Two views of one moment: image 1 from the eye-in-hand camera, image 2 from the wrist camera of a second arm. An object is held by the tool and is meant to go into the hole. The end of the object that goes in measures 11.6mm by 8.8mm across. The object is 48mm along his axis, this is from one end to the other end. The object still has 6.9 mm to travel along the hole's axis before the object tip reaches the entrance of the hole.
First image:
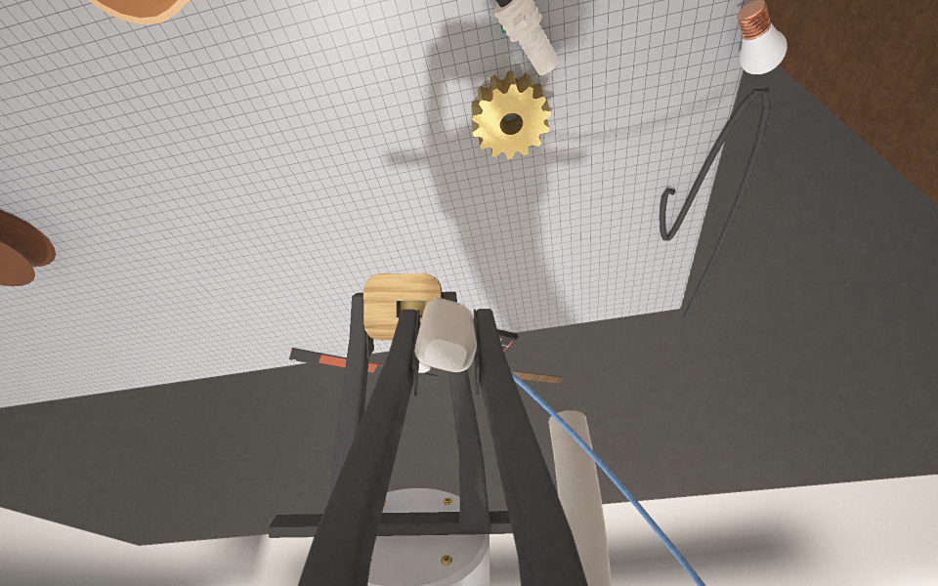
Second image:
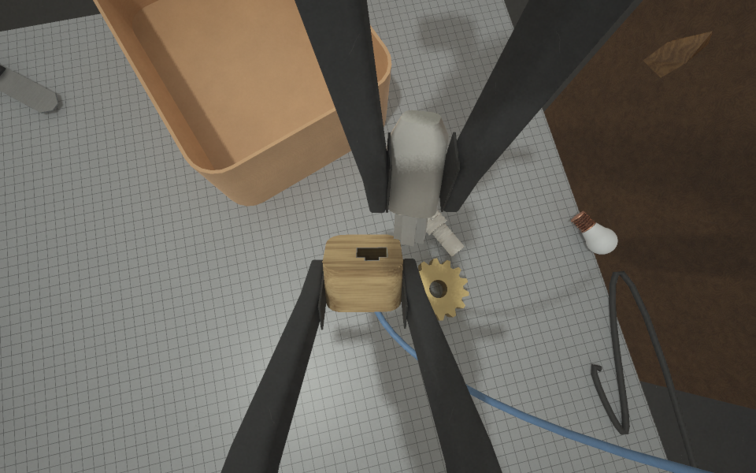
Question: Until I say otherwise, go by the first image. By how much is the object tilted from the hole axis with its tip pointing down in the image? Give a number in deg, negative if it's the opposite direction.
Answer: -13

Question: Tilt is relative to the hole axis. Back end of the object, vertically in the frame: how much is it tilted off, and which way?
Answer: 13°, down

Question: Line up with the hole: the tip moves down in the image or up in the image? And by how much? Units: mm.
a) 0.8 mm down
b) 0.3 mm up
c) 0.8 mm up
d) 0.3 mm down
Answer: a

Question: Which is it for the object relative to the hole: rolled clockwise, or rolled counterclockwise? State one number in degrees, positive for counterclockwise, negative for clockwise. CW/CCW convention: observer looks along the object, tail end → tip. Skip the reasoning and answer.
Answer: -16
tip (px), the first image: [447, 308]
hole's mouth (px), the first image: [411, 309]
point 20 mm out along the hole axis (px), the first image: [405, 312]
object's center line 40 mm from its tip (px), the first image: [446, 345]
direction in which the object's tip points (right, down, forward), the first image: [-0.02, -0.26, 0.97]
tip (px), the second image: [409, 236]
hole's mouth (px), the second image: [371, 252]
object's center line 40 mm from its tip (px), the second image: [418, 143]
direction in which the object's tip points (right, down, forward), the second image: [0.00, 0.72, 0.69]
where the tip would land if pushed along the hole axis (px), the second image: [409, 251]
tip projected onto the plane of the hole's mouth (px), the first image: [447, 307]

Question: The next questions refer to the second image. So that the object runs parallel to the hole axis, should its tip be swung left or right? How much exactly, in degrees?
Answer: right, 1 degree
